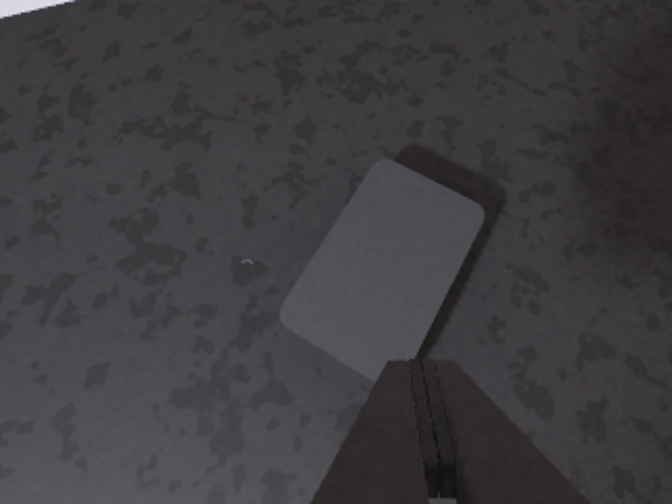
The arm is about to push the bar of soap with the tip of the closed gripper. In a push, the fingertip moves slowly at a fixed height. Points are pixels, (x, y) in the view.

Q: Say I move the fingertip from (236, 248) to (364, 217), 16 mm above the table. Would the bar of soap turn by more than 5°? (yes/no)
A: yes
